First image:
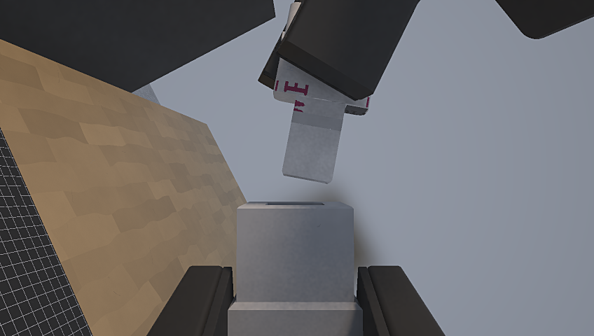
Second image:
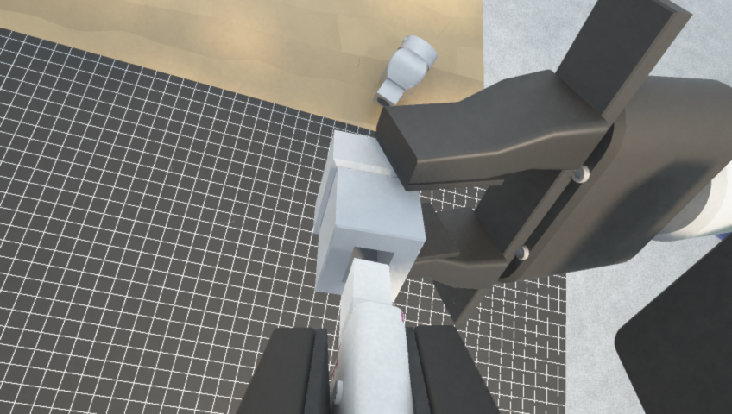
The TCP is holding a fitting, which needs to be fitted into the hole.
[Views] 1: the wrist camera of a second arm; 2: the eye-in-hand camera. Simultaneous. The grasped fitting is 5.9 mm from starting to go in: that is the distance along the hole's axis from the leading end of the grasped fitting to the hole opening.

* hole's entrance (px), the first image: (294, 203)
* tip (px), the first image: (306, 178)
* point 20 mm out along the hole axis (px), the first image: (294, 119)
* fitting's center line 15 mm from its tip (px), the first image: (317, 118)
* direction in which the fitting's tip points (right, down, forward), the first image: [-0.19, 0.98, -0.09]
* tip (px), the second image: (364, 280)
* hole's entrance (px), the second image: (367, 267)
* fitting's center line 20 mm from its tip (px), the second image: (365, 354)
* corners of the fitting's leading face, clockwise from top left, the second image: (354, 258), (387, 264), (373, 301), (342, 295)
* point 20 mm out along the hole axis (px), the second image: (369, 346)
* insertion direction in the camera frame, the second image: [-0.01, -0.69, 0.72]
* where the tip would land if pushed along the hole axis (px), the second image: (363, 259)
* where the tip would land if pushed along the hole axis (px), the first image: (306, 203)
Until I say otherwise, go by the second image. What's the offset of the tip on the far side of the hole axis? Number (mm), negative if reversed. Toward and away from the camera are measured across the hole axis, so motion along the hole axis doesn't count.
-3.0
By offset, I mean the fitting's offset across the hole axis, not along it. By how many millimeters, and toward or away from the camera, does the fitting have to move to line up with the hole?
3.0 mm away from the camera.
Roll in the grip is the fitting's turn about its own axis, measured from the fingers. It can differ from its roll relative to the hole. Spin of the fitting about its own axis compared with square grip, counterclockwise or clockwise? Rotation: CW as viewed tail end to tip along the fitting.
clockwise
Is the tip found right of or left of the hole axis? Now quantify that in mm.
0.7 mm left
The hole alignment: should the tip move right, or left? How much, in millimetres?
0.7 mm right
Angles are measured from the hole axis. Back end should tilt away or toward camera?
away
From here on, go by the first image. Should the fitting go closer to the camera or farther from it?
Closer
